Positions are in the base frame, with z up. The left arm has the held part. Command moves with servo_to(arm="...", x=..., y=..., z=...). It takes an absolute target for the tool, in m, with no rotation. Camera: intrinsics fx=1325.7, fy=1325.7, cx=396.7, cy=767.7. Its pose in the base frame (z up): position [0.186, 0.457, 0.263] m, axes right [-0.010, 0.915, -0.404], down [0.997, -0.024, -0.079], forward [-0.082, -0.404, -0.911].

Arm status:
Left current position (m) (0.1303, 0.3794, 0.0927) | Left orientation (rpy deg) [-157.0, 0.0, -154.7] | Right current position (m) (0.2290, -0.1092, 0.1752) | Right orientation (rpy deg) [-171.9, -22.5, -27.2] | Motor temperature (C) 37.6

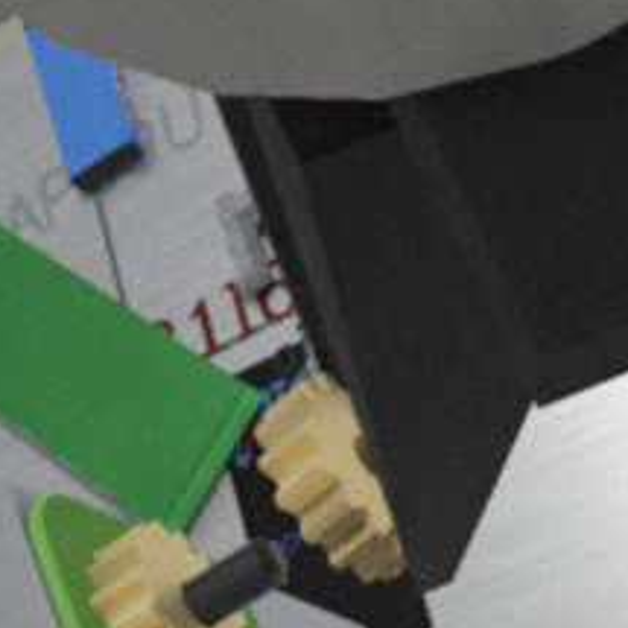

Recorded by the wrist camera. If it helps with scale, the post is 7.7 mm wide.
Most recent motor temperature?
37.6 C
